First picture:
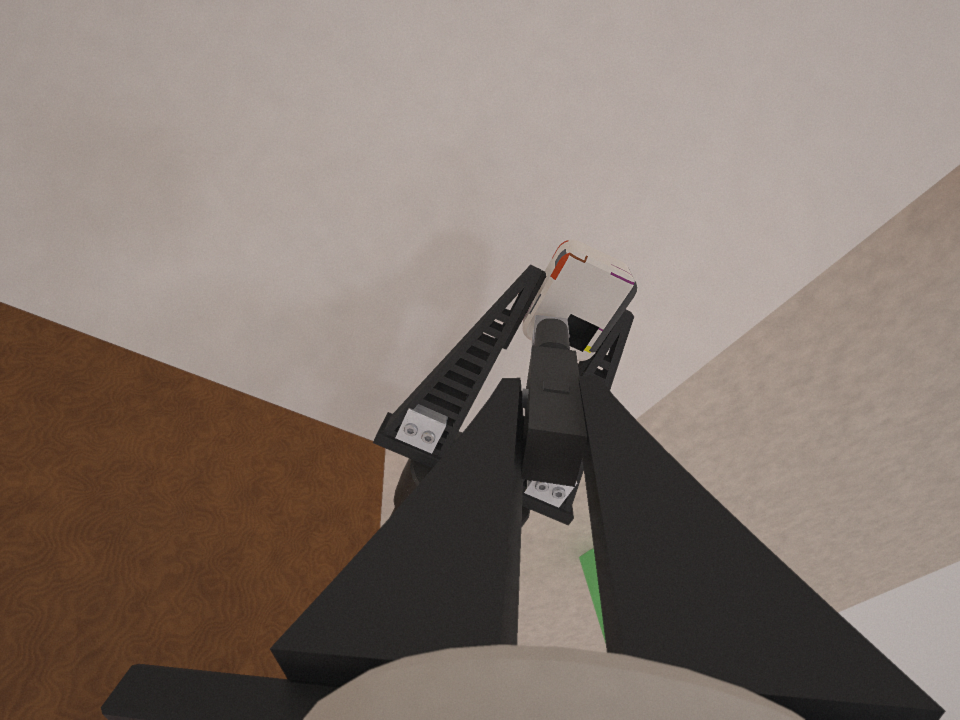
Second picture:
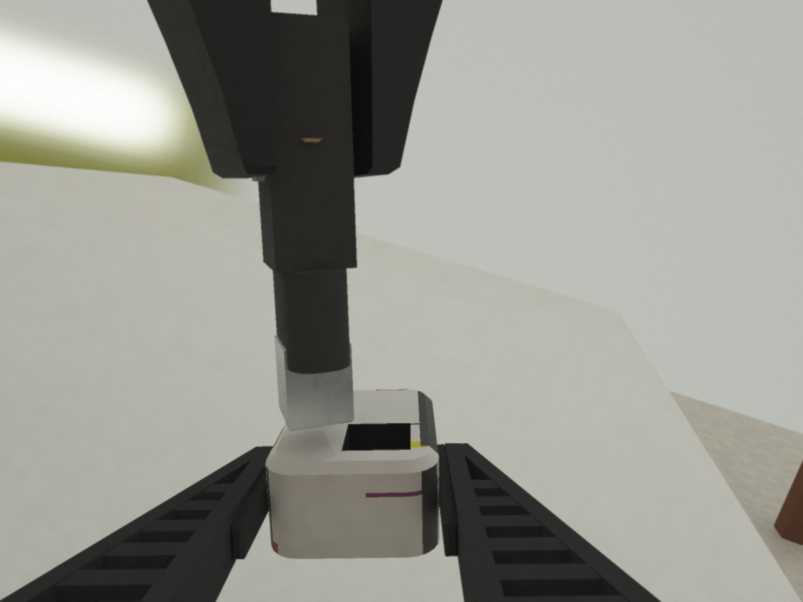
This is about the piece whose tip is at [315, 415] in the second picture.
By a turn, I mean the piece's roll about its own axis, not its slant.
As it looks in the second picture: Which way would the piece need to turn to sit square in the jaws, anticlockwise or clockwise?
anticlockwise
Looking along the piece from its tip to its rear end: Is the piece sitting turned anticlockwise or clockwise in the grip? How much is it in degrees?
anticlockwise, 10°
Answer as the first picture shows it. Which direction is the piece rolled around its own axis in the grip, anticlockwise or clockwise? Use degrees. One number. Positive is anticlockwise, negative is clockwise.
-10
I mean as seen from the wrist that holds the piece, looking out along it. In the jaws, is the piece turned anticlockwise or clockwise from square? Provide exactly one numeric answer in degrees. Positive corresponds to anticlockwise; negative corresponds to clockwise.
-10
